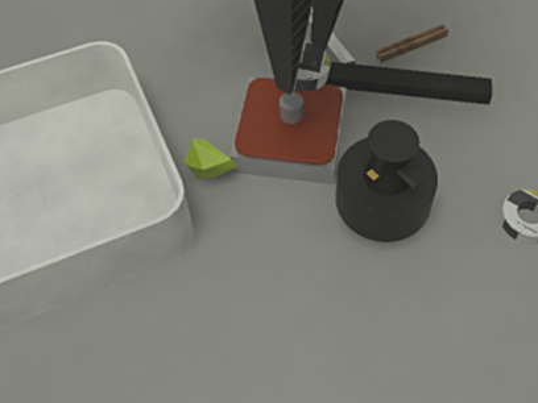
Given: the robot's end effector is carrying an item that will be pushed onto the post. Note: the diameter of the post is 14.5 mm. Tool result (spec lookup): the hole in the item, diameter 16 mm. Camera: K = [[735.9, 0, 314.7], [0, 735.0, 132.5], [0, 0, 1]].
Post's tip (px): x=291, y=99
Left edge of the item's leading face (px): x=272, y=69
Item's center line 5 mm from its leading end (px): x=301, y=65
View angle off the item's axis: 46 degrees
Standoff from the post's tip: 0.0266 m
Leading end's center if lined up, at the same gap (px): x=290, y=70
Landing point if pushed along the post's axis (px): x=300, y=100
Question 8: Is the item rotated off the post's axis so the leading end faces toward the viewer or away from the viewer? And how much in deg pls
Toward, 4 degrees
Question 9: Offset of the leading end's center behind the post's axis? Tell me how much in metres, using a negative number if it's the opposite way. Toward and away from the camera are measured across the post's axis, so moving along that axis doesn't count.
-0.0012
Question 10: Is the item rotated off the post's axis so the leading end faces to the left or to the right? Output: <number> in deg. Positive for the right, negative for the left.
-8
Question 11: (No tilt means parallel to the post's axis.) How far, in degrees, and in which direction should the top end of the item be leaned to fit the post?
8° to the left
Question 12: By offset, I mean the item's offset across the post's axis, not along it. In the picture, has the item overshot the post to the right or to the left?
It has overshot to the right.
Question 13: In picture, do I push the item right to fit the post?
No
